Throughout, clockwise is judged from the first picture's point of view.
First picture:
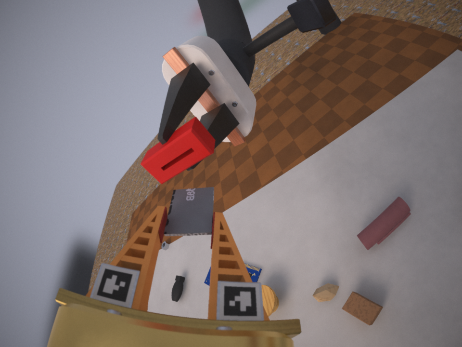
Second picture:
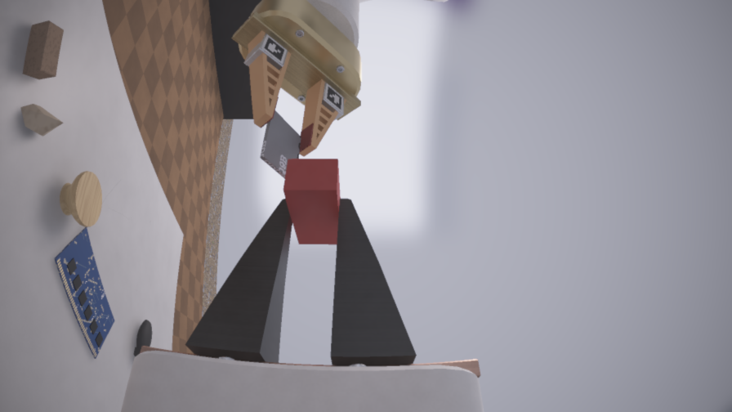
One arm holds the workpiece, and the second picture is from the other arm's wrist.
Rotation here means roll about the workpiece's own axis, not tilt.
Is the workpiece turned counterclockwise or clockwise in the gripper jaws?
counterclockwise
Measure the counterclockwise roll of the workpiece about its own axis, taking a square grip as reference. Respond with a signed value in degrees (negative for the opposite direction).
12
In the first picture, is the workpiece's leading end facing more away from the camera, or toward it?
away
